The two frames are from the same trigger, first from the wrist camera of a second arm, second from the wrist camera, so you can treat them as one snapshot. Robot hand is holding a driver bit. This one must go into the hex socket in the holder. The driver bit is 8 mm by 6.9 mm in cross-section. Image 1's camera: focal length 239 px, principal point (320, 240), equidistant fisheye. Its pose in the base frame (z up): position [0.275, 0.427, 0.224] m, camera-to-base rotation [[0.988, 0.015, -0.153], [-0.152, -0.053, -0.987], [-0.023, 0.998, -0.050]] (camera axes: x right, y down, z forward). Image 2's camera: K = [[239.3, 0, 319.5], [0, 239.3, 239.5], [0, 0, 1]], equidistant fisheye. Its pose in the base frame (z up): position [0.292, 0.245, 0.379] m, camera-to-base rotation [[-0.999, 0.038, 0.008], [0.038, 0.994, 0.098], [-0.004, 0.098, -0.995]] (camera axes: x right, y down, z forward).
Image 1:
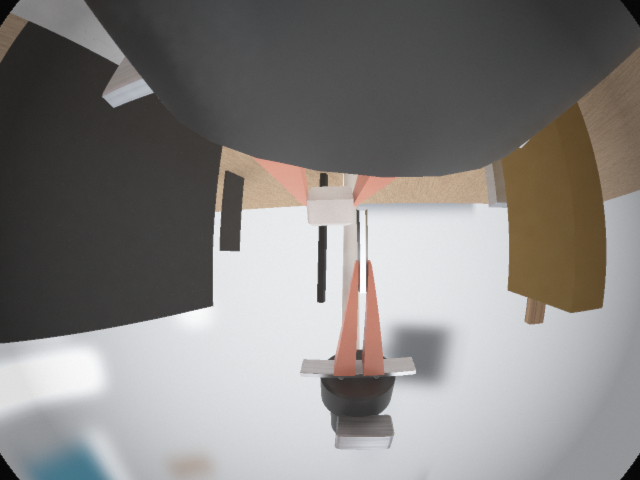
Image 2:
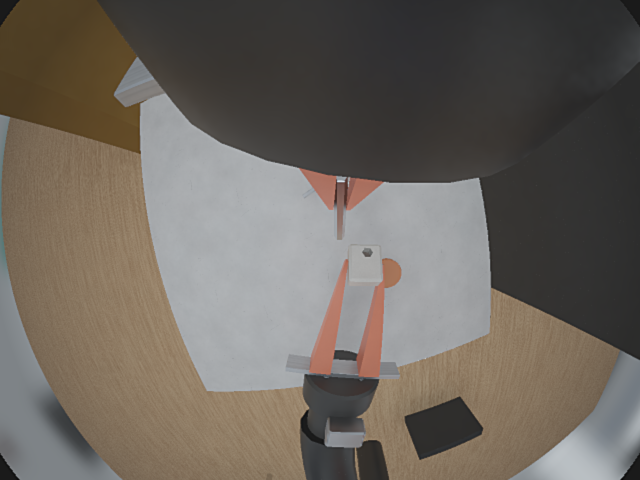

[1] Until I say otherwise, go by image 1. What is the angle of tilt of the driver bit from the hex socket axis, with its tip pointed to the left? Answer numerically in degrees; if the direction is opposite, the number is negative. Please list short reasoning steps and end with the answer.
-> Tip at (361, 208)
50 mm back along its center line: (362, 268)
If it were straight, that would be at (360, 268)
The difference has a component of 2.4 px to the right
At about 1.25 px/mm, that's 2.4 / 1.25 = 1.9 mm
Its tail end leans asin(1.9 / 50) = 2° that way, so its tip points to the left
=> 2
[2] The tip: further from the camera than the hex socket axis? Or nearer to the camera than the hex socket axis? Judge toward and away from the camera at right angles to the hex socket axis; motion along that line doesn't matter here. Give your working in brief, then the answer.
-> Image 1: tip at (361, 208), hex socket at (329, 213)
Image 2: tip at (339, 236), hex socket at (367, 252)
Let g be the gap along the axis, d the offset away from image 1's camera, and s the offset to the right in image 1
s ≈ 21.8 mm
In image 1 it looks -2.5 mm out along the axis: 0.94 g - 0.34 d + 0.03 s = -2.5
In image 2 it looks 2.5 mm out along the axis: 0.39 g + 0.83 d - 0.4 s = 2.5
Solving: g = 1.3 mm, d = 12.9 mm
=> Further
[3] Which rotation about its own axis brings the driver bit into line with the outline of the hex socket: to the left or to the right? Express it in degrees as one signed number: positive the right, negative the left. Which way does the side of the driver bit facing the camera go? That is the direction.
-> 0
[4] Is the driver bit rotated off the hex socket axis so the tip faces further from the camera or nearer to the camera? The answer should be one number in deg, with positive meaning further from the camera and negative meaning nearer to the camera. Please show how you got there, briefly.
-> Tip at (361, 208)
50 mm back along its center line: (362, 268)
If it were straight, that would be at (360, 268)
The difference has a component of 0.0 px further from the camera
At about 0.69 px/mm, that's 0.0 / 0.69 = 0.0 mm
Its tail end leans asin(0.0 / 50) = 0° that way
=> 0
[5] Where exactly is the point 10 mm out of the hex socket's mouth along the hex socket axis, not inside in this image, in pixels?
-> (330, 227)
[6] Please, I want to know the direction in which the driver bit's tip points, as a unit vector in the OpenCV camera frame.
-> [-0.09, -0.89, -0.44]
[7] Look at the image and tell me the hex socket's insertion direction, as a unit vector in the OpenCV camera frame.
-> [-0.06, -0.89, -0.44]
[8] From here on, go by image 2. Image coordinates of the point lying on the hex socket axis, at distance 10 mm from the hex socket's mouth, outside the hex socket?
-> (369, 247)
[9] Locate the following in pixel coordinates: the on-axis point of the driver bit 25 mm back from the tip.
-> (339, 220)
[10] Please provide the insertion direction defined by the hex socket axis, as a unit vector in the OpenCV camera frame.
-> [0.02, 0.41, 0.91]
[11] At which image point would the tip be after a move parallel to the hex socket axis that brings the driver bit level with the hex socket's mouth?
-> (339, 237)
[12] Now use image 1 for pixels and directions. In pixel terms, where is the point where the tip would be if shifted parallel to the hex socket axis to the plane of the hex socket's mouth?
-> (361, 206)
